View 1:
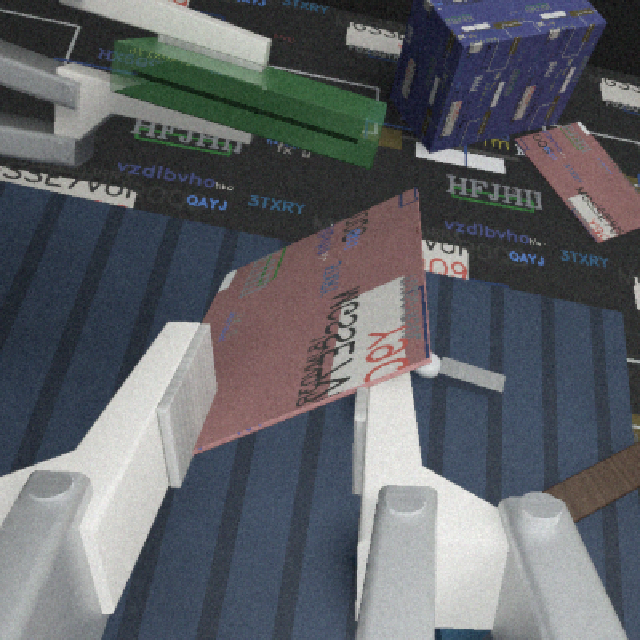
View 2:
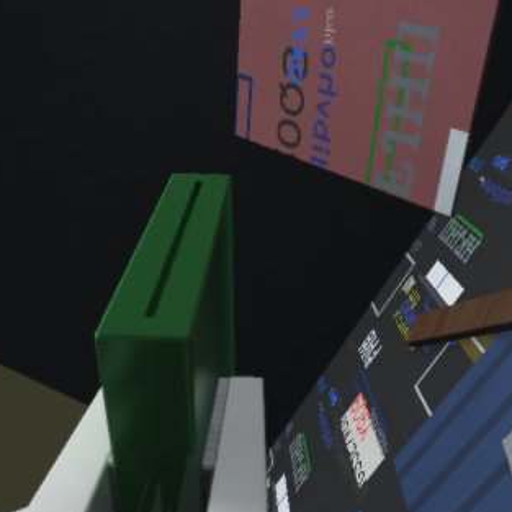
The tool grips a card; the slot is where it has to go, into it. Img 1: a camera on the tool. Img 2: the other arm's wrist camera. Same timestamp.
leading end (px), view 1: (319, 233)
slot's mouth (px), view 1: (247, 107)
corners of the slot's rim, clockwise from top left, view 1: (137, 71), (353, 137), (352, 143), (136, 76)
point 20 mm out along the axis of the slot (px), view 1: (228, 118)
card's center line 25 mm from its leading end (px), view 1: (308, 271)
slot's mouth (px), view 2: (179, 235)
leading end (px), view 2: (330, 170)
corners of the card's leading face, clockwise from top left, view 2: (238, 136), (242, 136), (446, 214), (442, 215)
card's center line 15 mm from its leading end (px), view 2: (341, 74)
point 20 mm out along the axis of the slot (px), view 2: (170, 87)
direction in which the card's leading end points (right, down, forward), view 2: [-0.10, 0.82, 0.56]
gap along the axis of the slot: 3.6 mm
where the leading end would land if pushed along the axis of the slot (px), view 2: (328, 192)
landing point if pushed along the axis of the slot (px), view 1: (320, 229)

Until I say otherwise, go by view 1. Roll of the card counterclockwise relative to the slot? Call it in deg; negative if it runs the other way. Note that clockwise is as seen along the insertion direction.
+41

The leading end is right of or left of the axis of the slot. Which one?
right

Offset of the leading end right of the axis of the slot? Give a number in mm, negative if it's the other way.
+16.1

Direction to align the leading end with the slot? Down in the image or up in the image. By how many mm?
28.6 mm up

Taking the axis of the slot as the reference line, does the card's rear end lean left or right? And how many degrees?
1 degree right

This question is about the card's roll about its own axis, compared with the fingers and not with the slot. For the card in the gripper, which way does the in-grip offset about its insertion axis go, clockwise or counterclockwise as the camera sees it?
counterclockwise

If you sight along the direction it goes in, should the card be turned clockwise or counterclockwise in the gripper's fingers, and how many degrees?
Clockwise, 27 degrees

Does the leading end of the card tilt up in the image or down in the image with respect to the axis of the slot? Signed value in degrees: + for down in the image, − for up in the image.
-4

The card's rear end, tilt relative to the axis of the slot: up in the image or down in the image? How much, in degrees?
4 degrees down

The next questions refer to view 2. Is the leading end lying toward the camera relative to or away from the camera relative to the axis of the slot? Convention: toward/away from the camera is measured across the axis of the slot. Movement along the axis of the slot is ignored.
away

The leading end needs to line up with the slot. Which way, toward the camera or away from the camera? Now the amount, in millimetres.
22.4 mm toward
